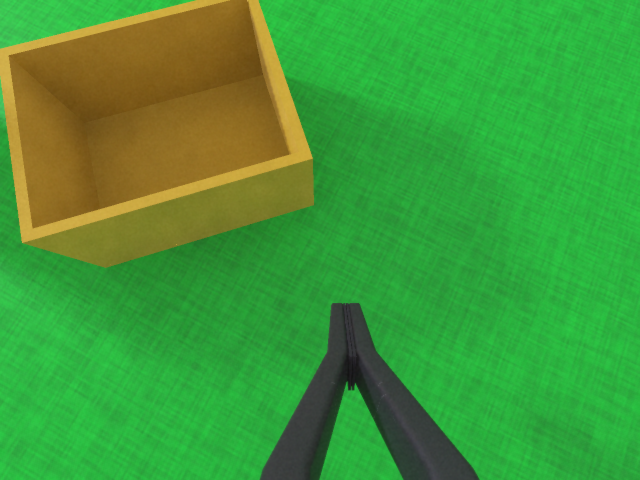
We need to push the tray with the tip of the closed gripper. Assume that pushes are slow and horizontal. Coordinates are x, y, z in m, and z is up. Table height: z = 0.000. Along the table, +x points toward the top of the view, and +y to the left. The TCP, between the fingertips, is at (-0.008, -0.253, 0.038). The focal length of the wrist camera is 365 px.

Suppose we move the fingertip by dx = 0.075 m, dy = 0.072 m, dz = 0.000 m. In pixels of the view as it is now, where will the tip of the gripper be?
(164, 127)

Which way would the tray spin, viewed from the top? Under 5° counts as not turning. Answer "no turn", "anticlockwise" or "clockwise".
no turn

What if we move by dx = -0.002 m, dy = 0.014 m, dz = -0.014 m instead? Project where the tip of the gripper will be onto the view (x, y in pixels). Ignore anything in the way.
(306, 325)

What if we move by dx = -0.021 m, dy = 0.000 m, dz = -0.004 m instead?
(345, 379)
